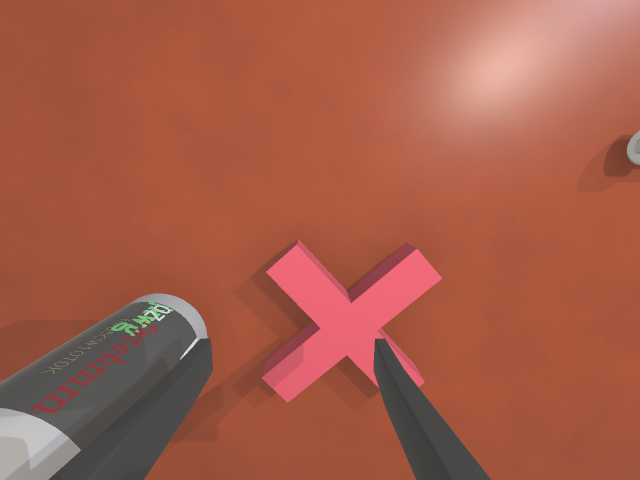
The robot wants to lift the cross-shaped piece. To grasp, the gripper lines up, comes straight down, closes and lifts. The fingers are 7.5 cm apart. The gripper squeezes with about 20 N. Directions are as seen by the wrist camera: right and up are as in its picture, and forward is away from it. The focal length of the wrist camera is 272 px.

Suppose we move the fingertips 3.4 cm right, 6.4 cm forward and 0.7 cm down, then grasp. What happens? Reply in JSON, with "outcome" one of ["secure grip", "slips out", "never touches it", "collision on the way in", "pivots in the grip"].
{"outcome": "secure grip"}

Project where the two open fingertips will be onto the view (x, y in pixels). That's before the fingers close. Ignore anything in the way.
(297, 325) and (404, 325)
